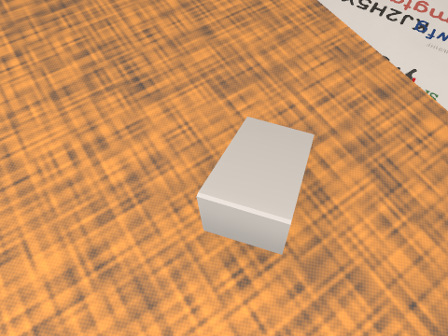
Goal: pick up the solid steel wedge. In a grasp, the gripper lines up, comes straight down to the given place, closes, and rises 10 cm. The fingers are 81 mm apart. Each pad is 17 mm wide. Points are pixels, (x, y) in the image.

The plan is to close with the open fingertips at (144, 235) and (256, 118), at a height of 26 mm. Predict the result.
It slips out of the fingers as they lift.
